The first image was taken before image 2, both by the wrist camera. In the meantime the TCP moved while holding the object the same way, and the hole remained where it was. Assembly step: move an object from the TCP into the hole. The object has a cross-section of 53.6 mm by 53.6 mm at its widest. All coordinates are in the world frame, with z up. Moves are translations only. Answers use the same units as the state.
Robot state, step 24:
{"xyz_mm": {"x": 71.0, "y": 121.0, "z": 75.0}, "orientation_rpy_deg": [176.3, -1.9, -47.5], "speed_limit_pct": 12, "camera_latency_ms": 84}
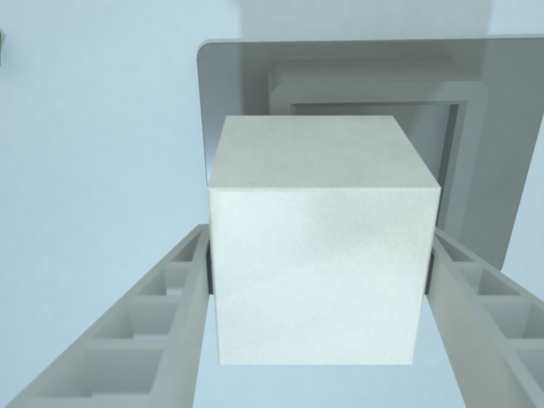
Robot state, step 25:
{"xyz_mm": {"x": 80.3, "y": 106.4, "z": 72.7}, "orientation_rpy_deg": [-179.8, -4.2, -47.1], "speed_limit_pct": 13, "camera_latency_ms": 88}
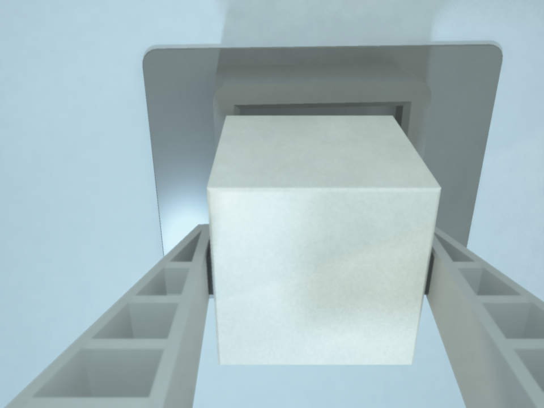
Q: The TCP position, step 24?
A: {"x": 71.0, "y": 121.0, "z": 75.0}

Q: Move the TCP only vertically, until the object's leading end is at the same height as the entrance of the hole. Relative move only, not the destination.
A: {"x": 0.0, "y": 0.0, "z": -3.7}

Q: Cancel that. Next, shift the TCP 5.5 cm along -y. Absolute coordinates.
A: {"x": 80.3, "y": 51.4, "z": 72.7}
